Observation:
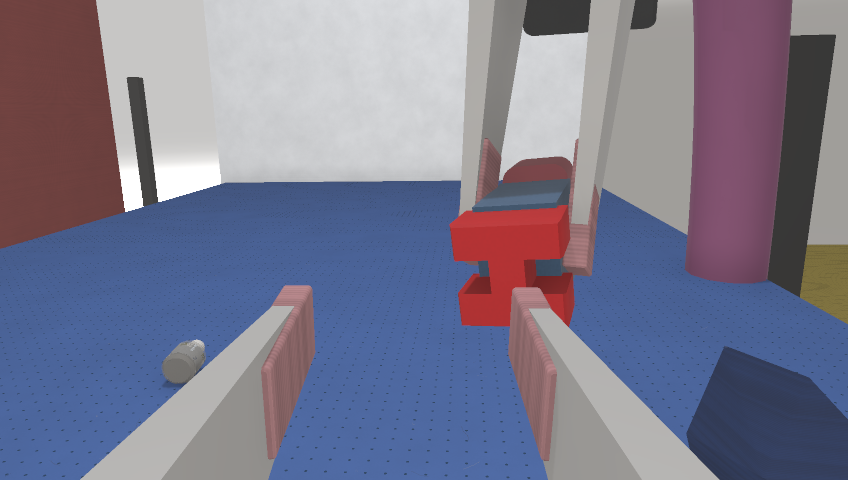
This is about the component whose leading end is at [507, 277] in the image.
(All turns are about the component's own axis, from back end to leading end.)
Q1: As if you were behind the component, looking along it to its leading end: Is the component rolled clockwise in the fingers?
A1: yes
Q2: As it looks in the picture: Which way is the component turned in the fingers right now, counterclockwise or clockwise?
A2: counterclockwise
